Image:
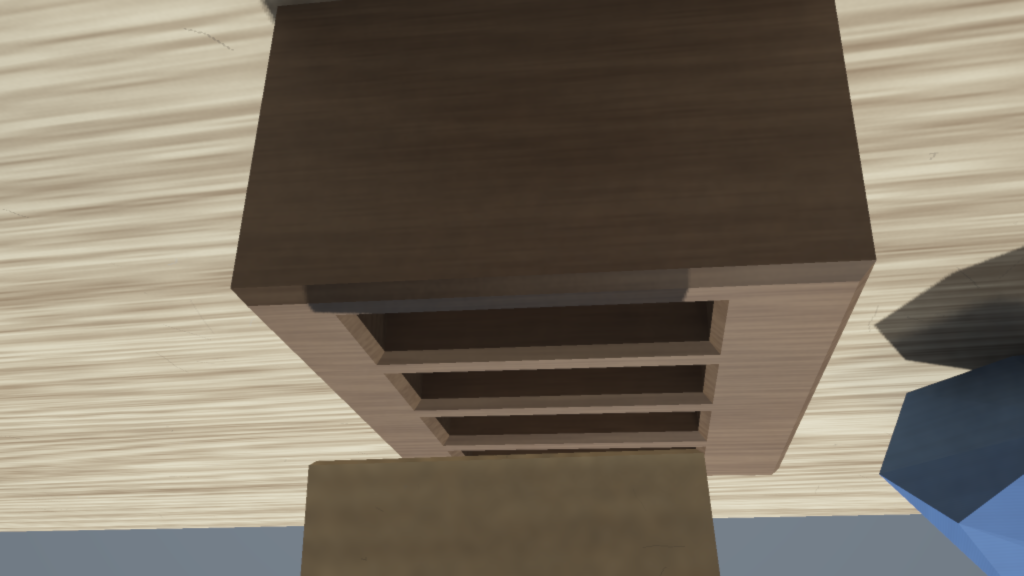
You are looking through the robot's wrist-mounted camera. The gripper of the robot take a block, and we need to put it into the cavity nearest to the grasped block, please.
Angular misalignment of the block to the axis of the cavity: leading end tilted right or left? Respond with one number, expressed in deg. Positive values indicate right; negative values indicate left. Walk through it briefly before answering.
Leading end at x=507, y=471
10 mm back along its center line: x=509, y=556
If it were straight, that would be at x=504, y=557
The difference has a component of 4.7 px right
At about 8.74 px/mm, that's 4.7 / 8.74 = 0.5 mm
Its rear end leans asin(0.5 / 10) = 3° that way, so its leading end points left
=> -3

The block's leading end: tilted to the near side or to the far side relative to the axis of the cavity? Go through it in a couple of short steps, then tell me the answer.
Leading end at x=507, y=471
10 mm back along its center line: x=509, y=556
If it were straight, that would be at x=504, y=557
The difference has a component of 0.6 px to the near side
At about 1.33 px/mm, that's 0.6 / 1.33 = 0.5 mm
Its rear end leans asin(0.5 / 10) = 3° that way, so its leading end points to the far side
=> Far side

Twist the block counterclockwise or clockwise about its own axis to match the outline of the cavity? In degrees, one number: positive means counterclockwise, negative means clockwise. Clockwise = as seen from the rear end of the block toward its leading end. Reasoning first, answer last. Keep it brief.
Across its leading end, its midline runs from x=327, y=476 to x=686, y=465
Matched to the cavity, that would run from x=333, y=484 to x=688, y=457
So it's rolled about 8° clockwise
=> 8

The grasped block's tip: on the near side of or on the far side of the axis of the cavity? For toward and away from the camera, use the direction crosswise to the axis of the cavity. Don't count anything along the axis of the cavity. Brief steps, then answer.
Leading end at x=507, y=471, cavity at x=535, y=335
Gap along the axis ≈ 18.5 mm
Pushed straight in, it lands at x=510, y=328
Its miss has a component of 7.2 px to the near side
Scale that way ≈ 2.91 px/mm
Offset = 7.2 / 2.91 = 2.5 mm
=> Near side
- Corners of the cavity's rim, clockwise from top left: x=350, y=319, x=715, y=305, x=709, y=351, x=383, y=361
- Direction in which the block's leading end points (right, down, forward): [-0.03, -0.89, 0.46]
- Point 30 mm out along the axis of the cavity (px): x=532, y=575
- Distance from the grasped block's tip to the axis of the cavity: 4.1 mm
